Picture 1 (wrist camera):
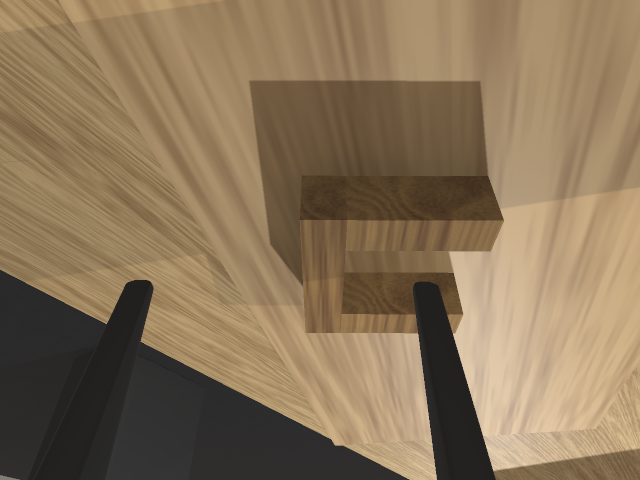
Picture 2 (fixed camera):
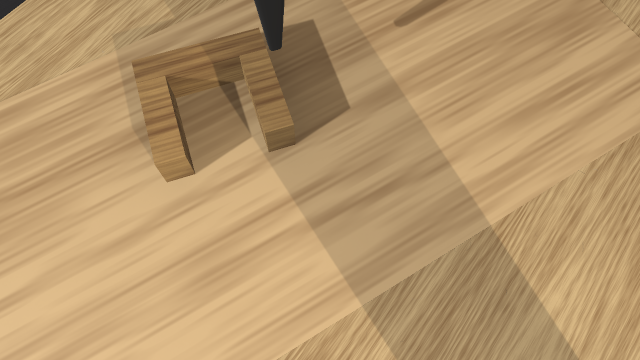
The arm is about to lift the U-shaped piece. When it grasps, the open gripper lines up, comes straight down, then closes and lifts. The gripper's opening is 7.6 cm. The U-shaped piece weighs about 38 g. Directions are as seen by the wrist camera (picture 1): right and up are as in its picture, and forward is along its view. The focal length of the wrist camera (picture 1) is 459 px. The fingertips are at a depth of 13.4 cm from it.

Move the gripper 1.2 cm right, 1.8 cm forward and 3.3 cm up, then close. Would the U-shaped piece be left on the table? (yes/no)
yes

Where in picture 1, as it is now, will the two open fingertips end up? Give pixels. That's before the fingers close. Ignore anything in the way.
(209, 181) and (439, 182)

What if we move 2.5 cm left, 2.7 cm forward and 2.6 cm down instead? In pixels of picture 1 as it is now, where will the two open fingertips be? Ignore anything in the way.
(109, 352) and (327, 353)

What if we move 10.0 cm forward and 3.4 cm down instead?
(224, 332) and (373, 333)

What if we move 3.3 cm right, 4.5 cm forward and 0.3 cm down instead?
(278, 282) and (473, 283)
